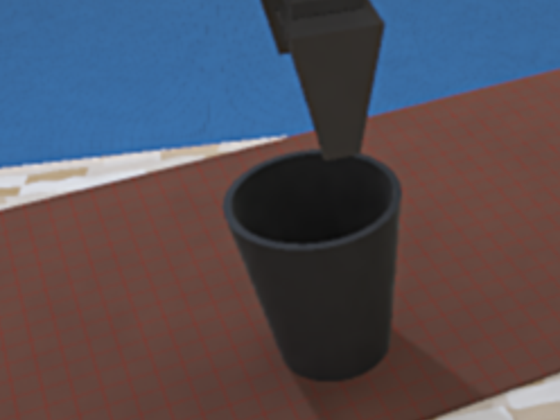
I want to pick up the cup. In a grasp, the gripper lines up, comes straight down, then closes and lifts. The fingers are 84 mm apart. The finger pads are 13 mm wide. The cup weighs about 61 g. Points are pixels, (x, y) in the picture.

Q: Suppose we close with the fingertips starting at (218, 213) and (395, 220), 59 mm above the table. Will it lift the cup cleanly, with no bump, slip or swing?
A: No
